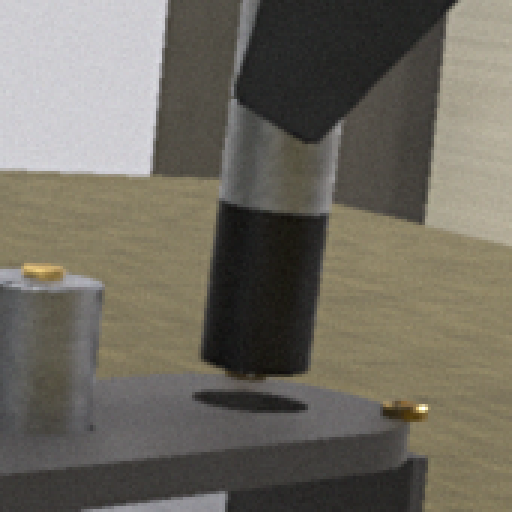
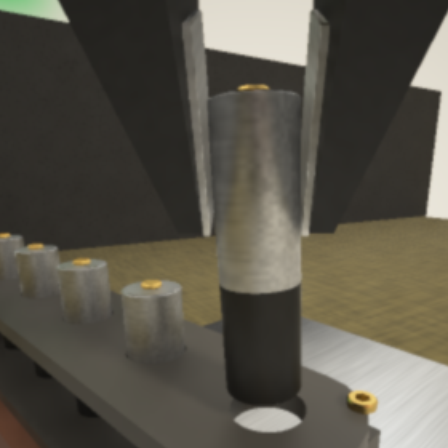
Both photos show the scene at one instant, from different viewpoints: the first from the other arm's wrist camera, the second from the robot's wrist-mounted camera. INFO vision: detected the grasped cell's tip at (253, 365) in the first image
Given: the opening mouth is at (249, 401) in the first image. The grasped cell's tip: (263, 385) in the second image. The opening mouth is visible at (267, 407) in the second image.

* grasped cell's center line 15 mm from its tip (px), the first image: (268, 249)
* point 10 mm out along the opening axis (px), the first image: (257, 324)
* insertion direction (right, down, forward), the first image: [-0.10, 0.99, 0.10]
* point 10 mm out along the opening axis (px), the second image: (268, 360)
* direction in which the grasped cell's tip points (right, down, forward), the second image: [0.04, 0.95, 0.30]
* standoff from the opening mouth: 5 mm
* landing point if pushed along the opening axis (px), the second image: (263, 407)
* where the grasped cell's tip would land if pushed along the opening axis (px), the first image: (250, 402)
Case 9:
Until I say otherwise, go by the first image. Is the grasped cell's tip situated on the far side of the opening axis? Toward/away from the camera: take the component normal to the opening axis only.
no
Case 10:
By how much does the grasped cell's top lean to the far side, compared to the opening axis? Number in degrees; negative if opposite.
-2
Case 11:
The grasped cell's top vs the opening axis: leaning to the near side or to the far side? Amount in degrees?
2° to the near side
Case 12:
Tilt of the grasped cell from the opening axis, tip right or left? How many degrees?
1° left
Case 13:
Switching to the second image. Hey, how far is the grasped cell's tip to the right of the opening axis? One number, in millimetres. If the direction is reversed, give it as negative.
-1
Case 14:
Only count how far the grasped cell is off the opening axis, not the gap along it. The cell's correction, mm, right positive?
1 mm
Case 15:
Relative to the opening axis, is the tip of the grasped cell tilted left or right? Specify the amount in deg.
2° right
